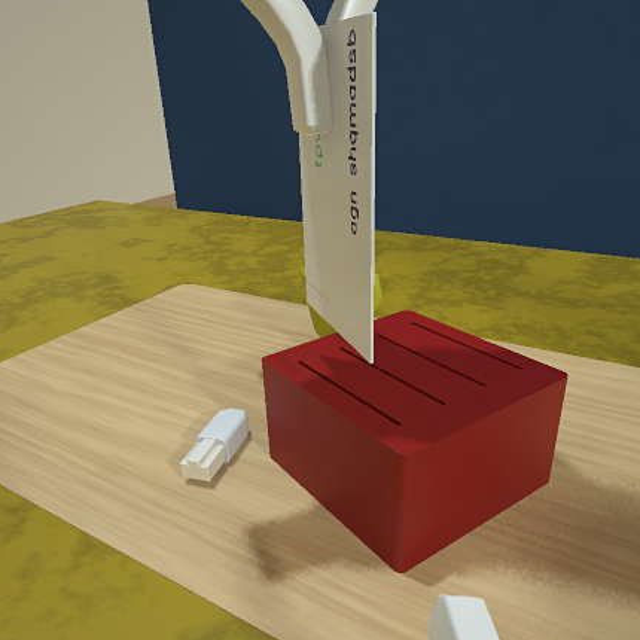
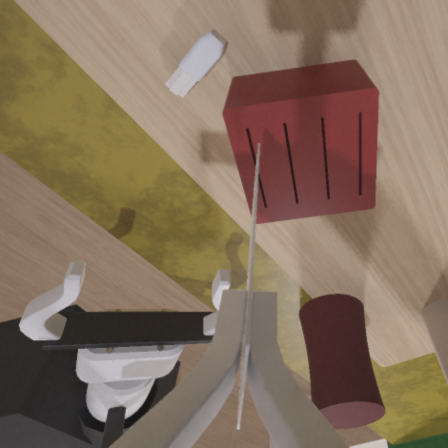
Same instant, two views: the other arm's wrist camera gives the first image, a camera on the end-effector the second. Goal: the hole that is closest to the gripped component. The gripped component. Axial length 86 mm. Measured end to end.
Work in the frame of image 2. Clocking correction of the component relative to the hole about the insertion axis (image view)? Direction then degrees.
CCW 15 deg

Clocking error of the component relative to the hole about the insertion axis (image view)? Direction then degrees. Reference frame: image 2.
CW 15 deg

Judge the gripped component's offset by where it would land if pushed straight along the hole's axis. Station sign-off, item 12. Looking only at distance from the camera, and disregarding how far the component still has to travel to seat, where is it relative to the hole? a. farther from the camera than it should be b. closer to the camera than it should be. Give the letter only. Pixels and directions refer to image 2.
b

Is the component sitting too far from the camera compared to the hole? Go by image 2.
No

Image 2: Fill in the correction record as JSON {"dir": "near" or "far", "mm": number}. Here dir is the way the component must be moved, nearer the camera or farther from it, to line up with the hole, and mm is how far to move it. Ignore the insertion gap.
{"dir": "far", "mm": 3.8}
